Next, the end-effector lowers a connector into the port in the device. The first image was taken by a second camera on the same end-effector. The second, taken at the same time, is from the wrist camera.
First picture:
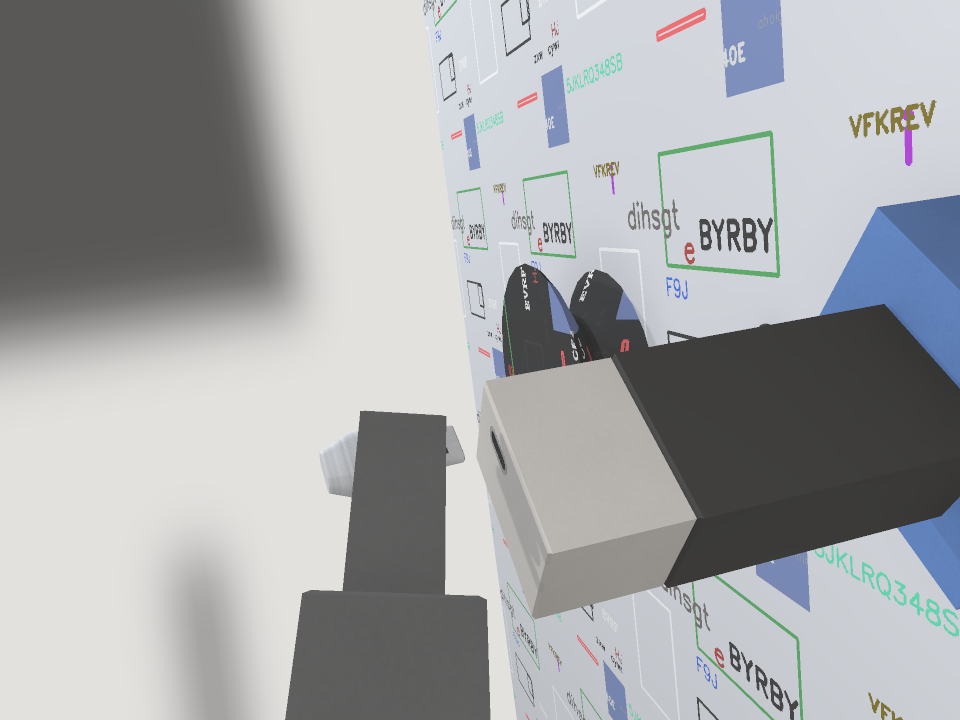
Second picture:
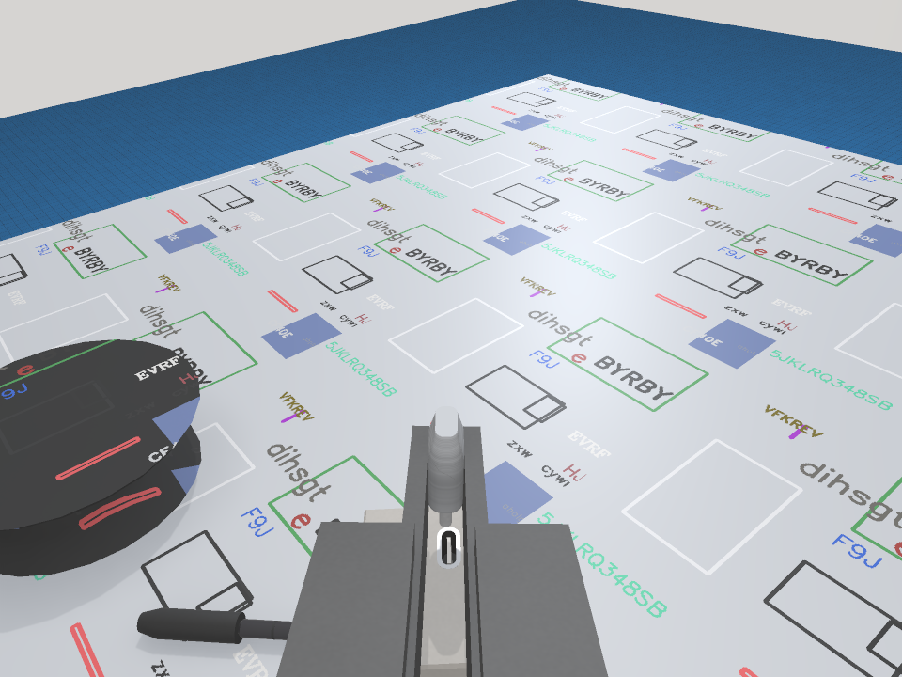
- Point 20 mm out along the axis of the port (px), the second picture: (443, 477)

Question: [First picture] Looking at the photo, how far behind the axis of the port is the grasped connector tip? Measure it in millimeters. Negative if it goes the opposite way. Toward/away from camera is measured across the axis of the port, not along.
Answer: 2.2

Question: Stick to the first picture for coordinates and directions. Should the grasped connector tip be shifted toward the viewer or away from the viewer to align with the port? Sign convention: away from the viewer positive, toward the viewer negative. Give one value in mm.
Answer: -2.2
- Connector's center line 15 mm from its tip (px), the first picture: (381, 460)
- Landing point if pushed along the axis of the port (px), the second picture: (447, 534)

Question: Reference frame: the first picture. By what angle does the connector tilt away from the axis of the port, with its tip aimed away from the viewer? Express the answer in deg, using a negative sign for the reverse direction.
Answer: 5

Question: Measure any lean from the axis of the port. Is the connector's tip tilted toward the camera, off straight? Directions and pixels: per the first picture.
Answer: No.

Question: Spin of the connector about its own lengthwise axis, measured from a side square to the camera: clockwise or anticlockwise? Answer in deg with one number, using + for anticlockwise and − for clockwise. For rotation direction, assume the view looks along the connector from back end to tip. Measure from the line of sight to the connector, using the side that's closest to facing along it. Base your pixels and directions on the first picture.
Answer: 33
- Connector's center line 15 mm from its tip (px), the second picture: (446, 460)
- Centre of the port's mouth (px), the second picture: (448, 547)
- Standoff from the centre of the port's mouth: 6.9 mm
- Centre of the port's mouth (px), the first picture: (498, 450)
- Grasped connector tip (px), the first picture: (458, 443)

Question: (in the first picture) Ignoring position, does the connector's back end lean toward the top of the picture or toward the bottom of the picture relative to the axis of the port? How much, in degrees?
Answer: 1° down
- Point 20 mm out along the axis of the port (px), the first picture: (394, 471)
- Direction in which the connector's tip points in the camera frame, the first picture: [0.93, -0.17, 0.31]
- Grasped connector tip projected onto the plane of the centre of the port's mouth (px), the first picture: (492, 436)
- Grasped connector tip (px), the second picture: (445, 511)

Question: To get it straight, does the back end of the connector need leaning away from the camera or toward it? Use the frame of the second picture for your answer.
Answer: Away from the camera

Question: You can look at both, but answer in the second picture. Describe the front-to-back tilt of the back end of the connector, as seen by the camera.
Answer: Leaning toward the camera

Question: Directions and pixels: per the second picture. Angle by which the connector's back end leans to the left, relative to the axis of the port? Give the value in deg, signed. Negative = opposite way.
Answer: -3

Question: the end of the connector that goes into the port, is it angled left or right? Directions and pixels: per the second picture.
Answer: left
